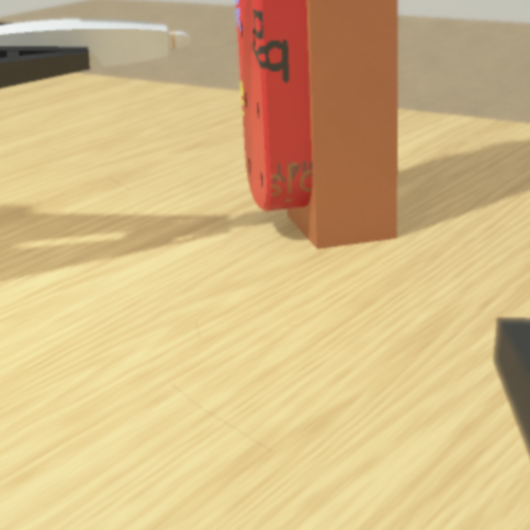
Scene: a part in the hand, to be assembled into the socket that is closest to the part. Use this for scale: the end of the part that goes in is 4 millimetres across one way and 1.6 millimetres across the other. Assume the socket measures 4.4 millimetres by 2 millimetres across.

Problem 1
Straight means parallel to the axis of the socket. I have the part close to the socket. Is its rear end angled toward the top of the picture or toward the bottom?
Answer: Top
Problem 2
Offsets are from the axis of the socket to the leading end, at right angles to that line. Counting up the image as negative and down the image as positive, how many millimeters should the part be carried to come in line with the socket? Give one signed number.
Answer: +1 mm
